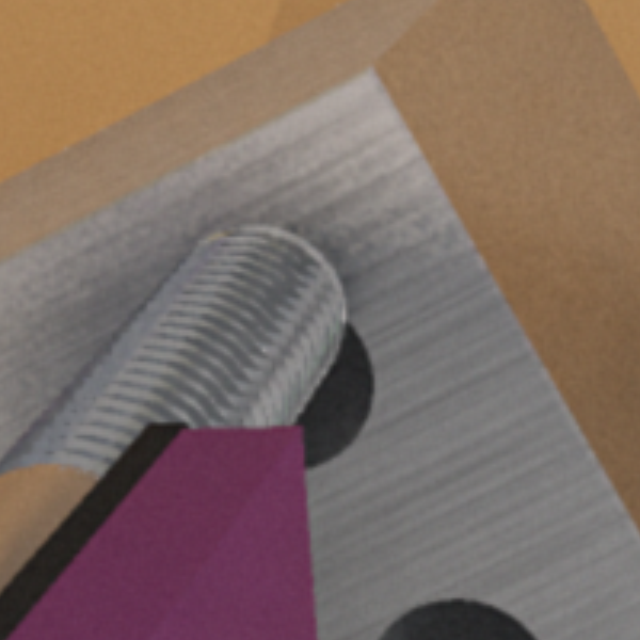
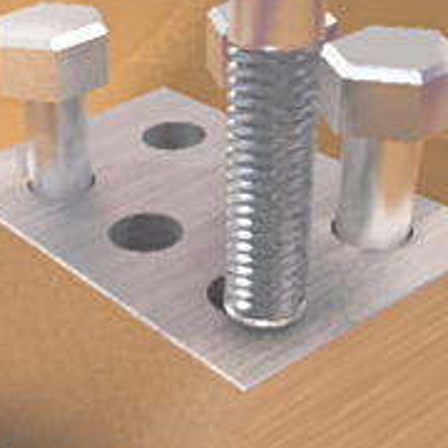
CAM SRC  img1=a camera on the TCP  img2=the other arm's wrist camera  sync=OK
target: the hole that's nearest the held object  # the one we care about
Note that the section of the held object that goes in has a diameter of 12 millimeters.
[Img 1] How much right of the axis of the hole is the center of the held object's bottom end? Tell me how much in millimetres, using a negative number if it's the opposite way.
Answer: -0.5
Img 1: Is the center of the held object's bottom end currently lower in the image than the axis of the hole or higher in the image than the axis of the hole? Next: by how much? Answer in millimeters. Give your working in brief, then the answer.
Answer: Tip at [260, 306], hole at [278, 381]
Gap along the axis ≈ 1.5 mm
Pushed straight in, it lands at [266, 300]
Its miss has a component of 81.4 px up in the image
Scale that way ≈ 14.33 px/mm
Offset = 81.4 / 14.33 = 5.7 mm
Answer: 5.7 mm higher
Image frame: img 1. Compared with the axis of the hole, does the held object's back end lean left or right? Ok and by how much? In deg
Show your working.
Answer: Tip at [260, 306]
10 mm back along its center line: [219, 360]
If it were straight, that would be at [220, 355]
The difference has a component of 0.8 px left
At about 15.96 px/mm, that's 0.8 / 15.96 = 0.1 mm
Its back end leans asin(0.1 / 10) = 1° that way, so its tip points right
Answer: 1° left
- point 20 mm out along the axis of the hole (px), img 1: [195, 491]
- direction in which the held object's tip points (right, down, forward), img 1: [0.02, -0.23, 0.97]
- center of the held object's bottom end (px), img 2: [264, 305]
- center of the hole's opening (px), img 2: [249, 293]
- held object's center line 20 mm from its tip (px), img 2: [269, 183]
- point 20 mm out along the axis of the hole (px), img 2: [253, 176]
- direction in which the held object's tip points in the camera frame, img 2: [0.09, 0.82, 0.56]
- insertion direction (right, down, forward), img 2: [0.09, 0.80, 0.59]
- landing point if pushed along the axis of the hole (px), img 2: [263, 313]
